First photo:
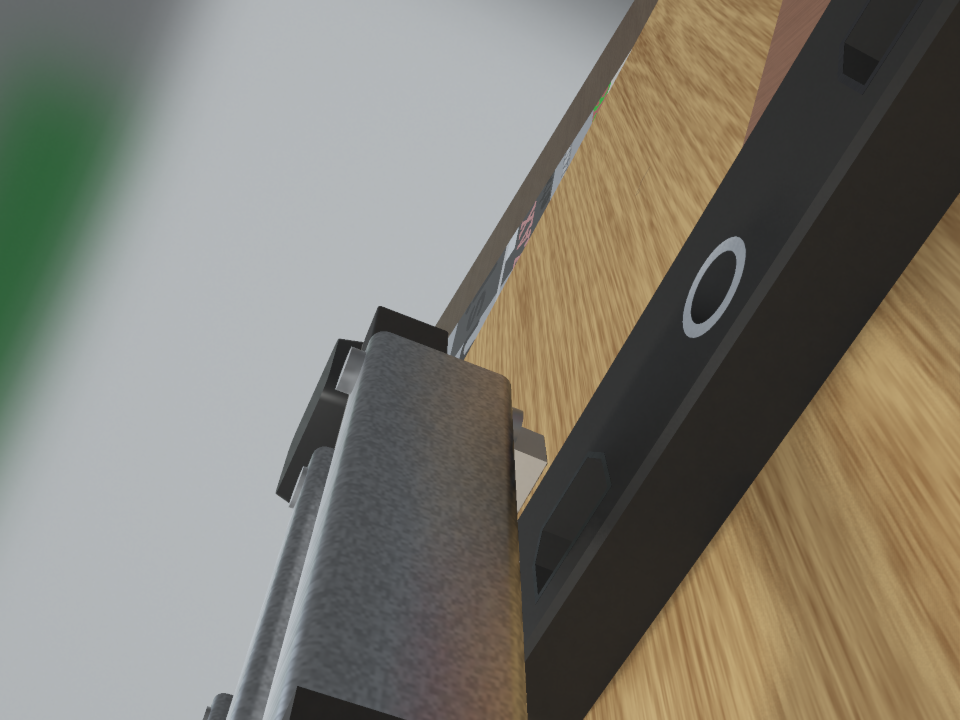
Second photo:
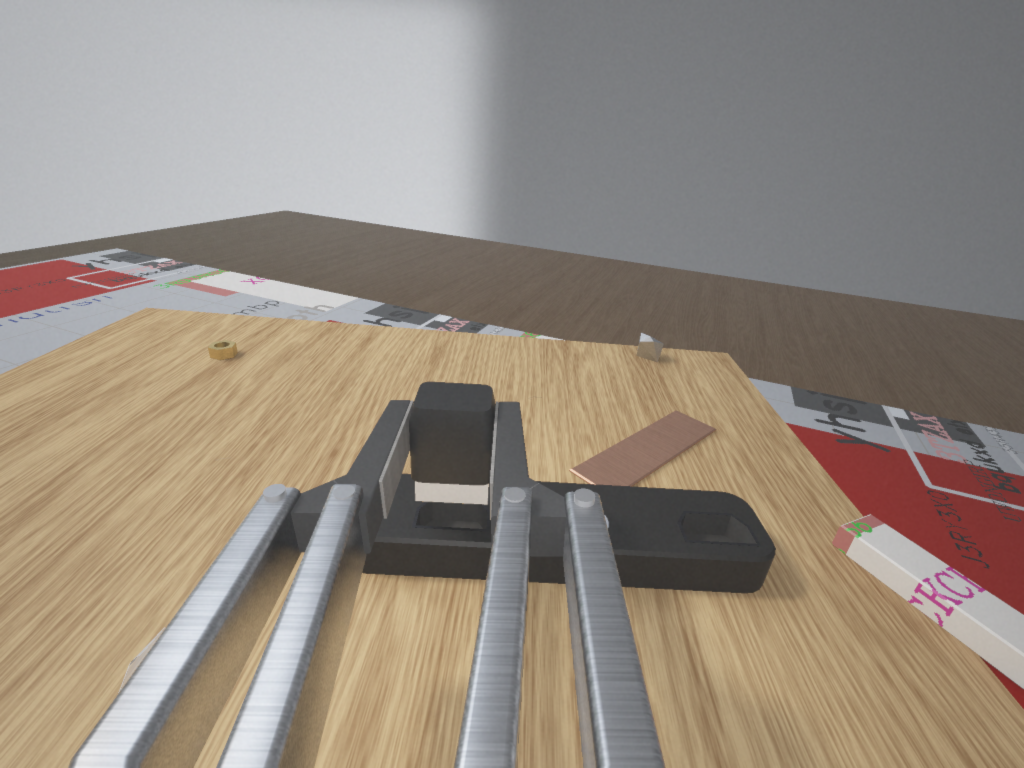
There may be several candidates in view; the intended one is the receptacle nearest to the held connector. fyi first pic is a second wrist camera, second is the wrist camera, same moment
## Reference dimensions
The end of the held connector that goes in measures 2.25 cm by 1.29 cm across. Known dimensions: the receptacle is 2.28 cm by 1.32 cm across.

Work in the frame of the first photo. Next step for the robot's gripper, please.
It's lined up and straight, so guide it straight in.
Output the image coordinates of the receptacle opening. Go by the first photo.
(568, 517)
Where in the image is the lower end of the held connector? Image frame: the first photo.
(513, 495)
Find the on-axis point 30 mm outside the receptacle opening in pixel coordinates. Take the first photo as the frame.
(396, 449)
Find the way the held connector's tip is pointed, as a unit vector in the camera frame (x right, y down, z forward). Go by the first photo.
[0.90, 0.38, 0.20]
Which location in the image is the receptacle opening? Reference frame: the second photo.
(453, 513)
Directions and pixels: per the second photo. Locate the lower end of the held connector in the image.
(453, 490)
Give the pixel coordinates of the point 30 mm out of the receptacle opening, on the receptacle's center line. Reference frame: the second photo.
(454, 437)
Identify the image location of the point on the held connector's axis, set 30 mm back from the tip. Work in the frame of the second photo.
(454, 410)
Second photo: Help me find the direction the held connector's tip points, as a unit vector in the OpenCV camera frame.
[-0.06, 0.89, 0.45]
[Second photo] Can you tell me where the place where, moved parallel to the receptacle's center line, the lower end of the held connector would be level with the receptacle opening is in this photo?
(453, 513)
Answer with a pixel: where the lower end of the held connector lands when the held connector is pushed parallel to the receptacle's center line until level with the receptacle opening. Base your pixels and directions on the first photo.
(568, 517)
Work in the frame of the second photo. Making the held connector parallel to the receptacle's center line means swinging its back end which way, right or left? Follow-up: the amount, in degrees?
0 degrees
